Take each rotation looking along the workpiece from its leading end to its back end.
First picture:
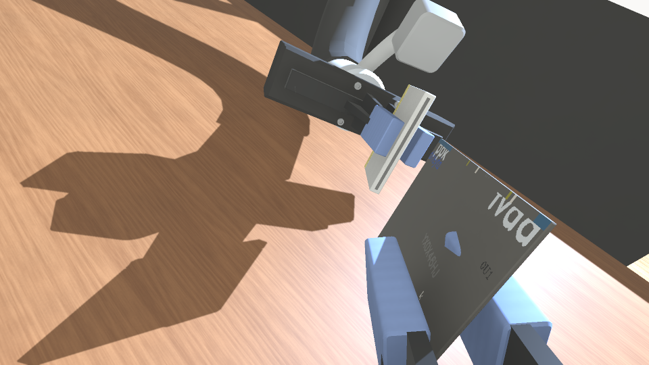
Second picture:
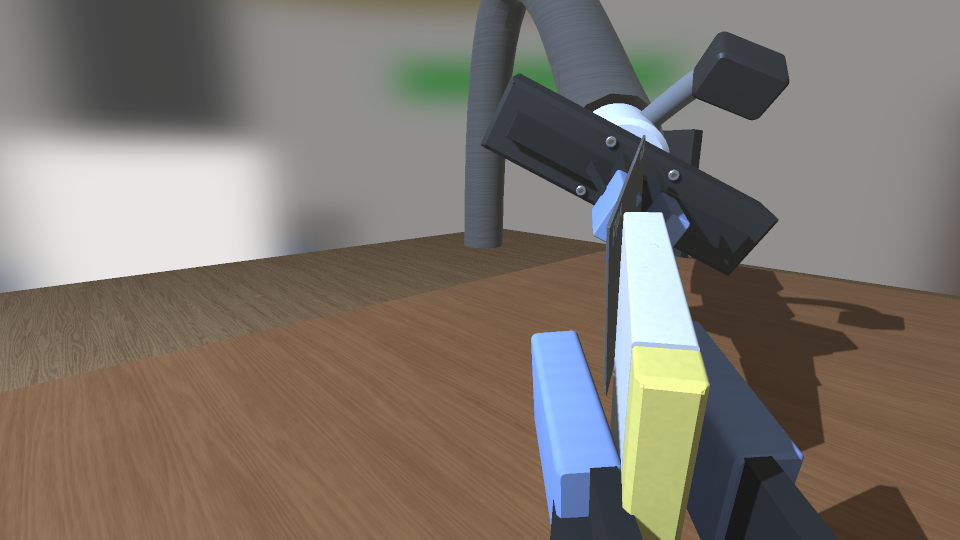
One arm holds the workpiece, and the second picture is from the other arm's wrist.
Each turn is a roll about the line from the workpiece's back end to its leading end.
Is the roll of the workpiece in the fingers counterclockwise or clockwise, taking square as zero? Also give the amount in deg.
32° counterclockwise
